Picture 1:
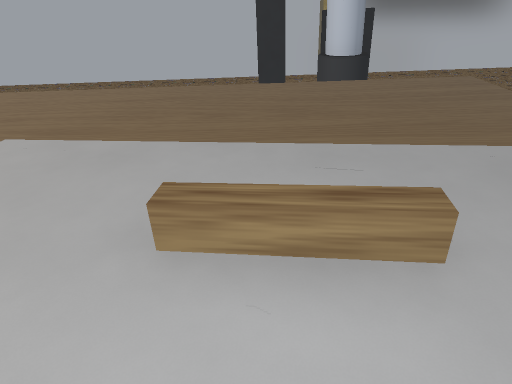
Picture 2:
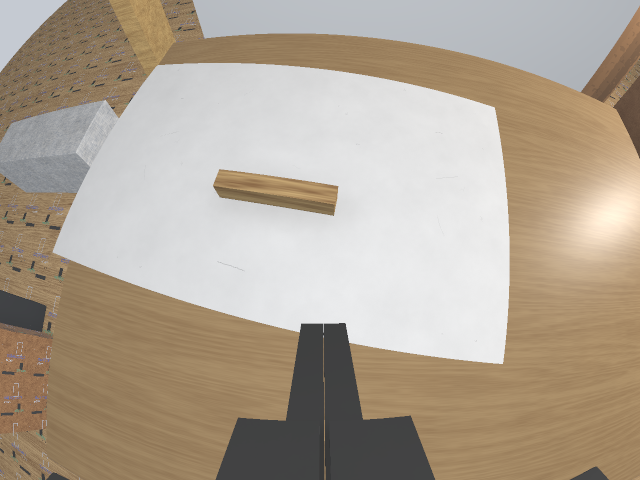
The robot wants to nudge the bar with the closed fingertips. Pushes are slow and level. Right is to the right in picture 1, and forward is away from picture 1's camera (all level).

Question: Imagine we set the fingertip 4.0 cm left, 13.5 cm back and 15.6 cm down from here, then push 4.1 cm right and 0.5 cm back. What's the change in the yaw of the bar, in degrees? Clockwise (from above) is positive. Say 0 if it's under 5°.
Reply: 0
